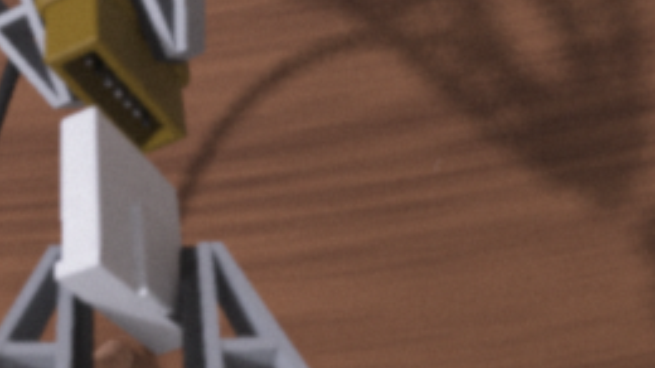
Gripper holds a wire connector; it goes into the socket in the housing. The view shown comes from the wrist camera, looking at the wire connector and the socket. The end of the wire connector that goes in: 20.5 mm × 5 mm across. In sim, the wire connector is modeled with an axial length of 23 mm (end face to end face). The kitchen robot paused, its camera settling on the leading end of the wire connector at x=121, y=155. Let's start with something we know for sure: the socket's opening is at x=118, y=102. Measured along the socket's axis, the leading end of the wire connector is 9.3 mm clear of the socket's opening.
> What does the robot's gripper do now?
It's lined up and straight, so guide it straight in.
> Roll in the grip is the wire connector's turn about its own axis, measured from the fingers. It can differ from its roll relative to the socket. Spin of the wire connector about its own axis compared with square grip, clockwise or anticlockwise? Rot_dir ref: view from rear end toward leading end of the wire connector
anticlockwise
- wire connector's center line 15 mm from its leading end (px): x=126, y=252
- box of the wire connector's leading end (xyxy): [60, 104, 177, 201]
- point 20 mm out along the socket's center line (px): x=125, y=223
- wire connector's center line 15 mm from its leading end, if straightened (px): x=127, y=252
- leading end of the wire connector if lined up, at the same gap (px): x=121, y=155
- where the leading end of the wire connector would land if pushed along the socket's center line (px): x=118, y=102
